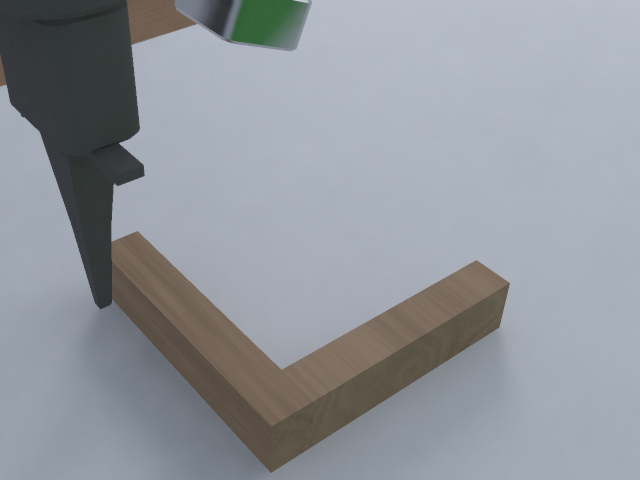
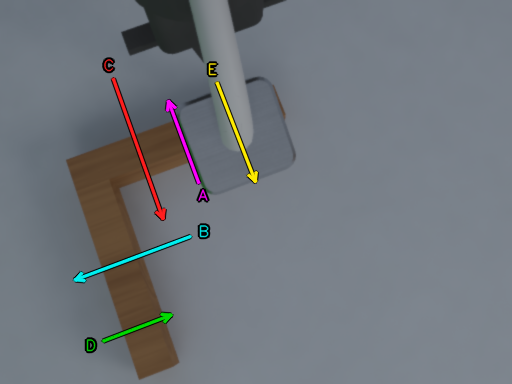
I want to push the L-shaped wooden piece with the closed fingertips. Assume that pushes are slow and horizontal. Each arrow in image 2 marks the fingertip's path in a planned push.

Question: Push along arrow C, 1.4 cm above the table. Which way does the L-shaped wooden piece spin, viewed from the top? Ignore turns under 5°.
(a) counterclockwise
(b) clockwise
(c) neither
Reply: c
